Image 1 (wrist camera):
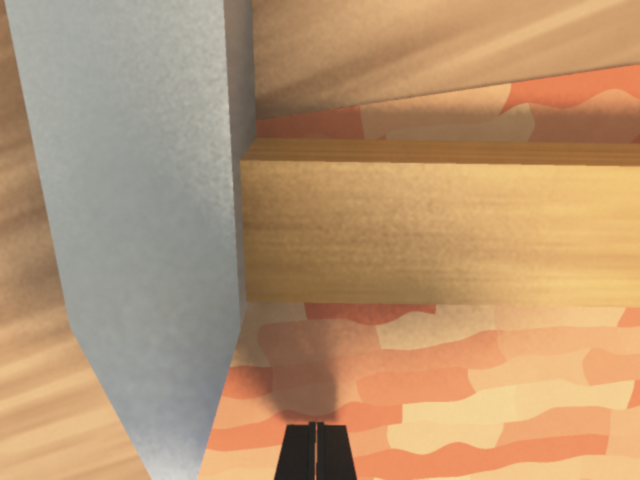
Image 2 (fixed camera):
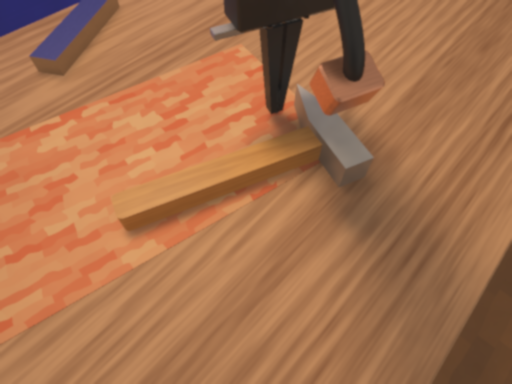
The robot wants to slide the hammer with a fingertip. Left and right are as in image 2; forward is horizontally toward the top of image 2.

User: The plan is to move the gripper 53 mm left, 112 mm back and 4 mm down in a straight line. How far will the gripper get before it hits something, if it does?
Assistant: About 63 mm
